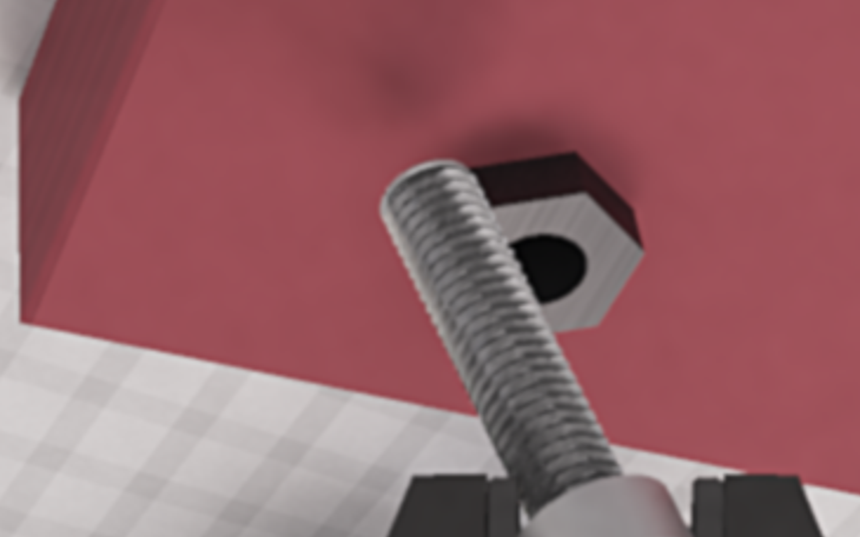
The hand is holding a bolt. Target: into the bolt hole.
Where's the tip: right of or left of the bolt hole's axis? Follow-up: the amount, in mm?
5.9 mm left
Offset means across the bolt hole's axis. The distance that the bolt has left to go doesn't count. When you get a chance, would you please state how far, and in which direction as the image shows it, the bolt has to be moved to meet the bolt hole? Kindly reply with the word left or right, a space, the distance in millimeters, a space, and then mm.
right 5.9 mm
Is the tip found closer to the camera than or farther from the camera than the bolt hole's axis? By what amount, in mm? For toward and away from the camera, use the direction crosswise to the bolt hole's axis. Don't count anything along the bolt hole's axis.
9.0 mm closer
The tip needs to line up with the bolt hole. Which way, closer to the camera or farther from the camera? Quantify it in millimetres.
9.0 mm farther
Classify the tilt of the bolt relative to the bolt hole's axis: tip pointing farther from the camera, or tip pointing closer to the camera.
closer
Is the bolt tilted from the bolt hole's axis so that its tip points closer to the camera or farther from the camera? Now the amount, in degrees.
8° closer
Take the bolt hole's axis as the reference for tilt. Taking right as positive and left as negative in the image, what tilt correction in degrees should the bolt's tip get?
13°
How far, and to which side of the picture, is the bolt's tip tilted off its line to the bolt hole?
13° to the left
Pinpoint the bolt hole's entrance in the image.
x=538, y=270
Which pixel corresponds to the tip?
x=425, y=192
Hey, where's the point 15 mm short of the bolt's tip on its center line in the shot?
x=520, y=383
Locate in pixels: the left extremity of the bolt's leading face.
x=380, y=209
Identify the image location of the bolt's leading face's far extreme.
x=430, y=223
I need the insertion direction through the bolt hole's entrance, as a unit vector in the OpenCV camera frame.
[-0.16, -0.77, 0.62]
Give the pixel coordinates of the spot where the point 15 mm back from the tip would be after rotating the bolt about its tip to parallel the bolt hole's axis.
x=456, y=378
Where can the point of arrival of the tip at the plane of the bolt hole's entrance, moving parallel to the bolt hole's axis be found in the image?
x=424, y=182
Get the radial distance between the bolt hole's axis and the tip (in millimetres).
10.7
